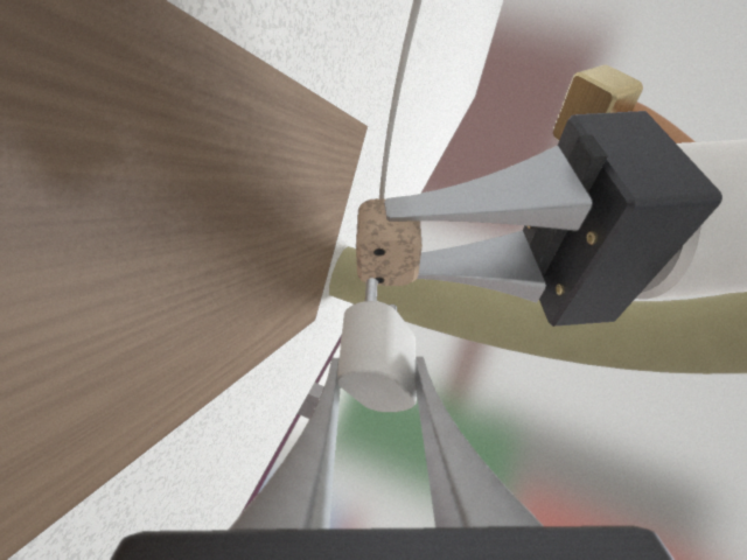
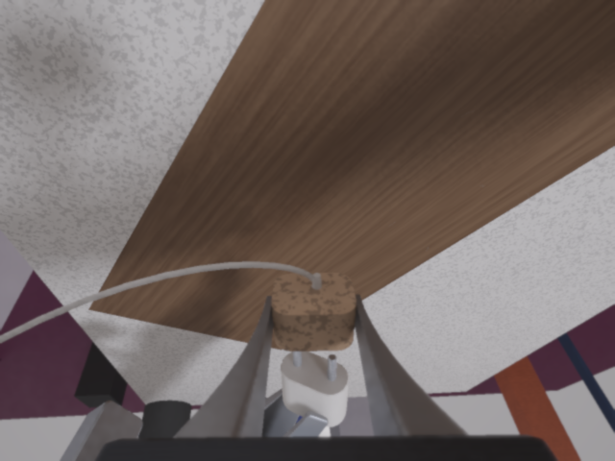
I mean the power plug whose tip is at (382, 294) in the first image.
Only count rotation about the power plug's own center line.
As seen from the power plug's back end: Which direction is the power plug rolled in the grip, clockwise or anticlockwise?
anticlockwise
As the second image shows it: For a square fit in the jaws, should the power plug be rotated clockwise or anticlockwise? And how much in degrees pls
anticlockwise, 26°
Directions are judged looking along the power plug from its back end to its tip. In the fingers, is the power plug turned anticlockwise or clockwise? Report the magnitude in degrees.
anticlockwise, 26°
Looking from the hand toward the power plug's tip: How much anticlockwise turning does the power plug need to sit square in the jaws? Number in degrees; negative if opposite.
-26
